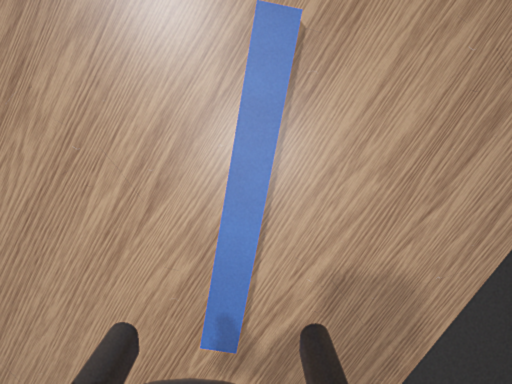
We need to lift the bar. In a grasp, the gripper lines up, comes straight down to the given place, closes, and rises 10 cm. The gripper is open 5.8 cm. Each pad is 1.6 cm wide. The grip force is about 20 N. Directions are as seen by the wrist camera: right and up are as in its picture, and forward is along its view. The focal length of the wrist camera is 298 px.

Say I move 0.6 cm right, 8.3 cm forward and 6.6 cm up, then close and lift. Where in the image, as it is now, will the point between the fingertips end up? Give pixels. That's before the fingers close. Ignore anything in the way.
[245, 173]

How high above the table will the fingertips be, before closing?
0.7 cm

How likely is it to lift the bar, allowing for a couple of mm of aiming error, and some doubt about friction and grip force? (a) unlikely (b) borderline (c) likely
c
